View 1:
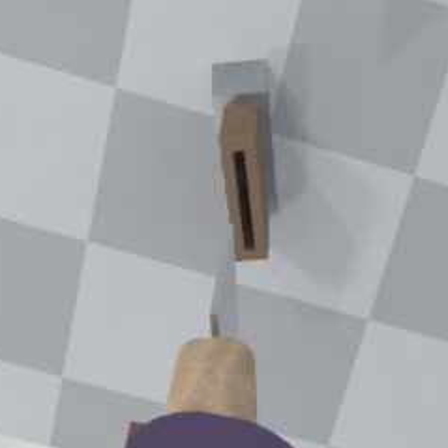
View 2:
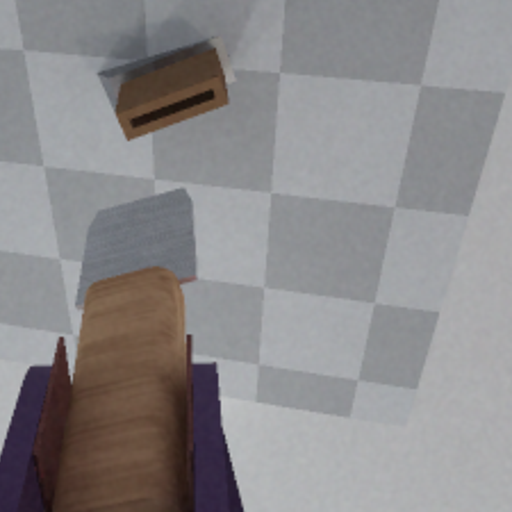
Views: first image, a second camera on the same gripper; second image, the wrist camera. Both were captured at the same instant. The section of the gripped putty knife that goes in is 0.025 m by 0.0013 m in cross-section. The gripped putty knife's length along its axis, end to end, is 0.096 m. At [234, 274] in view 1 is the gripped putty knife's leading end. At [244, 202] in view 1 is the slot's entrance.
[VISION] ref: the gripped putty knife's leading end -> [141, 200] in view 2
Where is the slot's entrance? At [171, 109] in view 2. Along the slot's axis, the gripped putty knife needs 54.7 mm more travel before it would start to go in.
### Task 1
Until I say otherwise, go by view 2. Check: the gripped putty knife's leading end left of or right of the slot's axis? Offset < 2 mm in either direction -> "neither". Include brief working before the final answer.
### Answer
Tip at [141, 200], slot at [171, 109]
Gap along the axis ≈ 54.7 mm
Pushed straight in, it lands at [148, 116]
Its miss has a component of 22.5 px left
Scale that way ≈ 3.37 px/mm
Offset = 22.5 / 3.37 = 6.7 mm
Answer: Left
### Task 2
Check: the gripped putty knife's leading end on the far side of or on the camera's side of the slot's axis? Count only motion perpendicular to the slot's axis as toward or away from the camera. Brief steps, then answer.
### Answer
View 2: tip at [141, 200], slot at [171, 109]
View 1: tip at [234, 274], slot at [244, 202]
Let g be the gap along the axis, d the offset away from view 2's camera, and s the offset to the right in view 2
s ≈ -6.7 mm
In view 2 it looks 20.8 mm out along the axis: 0.34 g + 0.94 d + 0.04 s = 20.8
In view 1 it looks 14.0 mm out along the axis: 0.38 g - 0.23 d + 0.9 s = 14.0
Solving: g = 54.4 mm, d = 2.7 mm
Answer: Far side
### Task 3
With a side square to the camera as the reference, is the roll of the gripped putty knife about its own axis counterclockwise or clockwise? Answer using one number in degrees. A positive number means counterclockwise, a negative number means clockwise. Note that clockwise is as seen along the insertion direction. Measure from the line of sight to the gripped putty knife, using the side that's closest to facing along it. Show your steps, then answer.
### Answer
Across its tip, its midline runs from [100, 211] to [183, 188]
Square to the camera, that would run from [97, 196] to [185, 203]
So it's rolled about 22° counterclockwise
Answer: 22
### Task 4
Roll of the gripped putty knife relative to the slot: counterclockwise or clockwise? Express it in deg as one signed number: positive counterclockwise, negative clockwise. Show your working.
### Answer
Across its tip, its midline runs from [100, 211] to [183, 188]
Matched to the slot, that would run from [101, 214] to [182, 185]
So it's rolled about 4° clockwise
Answer: -4
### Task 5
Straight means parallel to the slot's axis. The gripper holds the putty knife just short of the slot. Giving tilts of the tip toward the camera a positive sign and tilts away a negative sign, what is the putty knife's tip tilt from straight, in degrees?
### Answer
+2°
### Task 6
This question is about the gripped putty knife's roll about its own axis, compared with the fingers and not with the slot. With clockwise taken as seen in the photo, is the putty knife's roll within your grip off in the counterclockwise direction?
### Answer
Yes
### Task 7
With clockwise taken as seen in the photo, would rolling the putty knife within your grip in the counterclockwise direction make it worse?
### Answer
Yes
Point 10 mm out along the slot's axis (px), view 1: [243, 218]
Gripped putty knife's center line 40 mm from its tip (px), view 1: [217, 386]
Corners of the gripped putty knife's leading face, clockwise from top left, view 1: [229, 224], [233, 224], [238, 319], [235, 319]
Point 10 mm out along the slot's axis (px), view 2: [171, 121]
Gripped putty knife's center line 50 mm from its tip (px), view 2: [133, 331]
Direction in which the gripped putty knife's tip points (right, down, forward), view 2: [-0.03, -0.63, 0.77]
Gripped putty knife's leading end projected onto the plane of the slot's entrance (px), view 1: [242, 174]
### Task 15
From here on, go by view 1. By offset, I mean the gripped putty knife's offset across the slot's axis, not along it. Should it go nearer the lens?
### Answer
No
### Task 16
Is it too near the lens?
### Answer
Yes
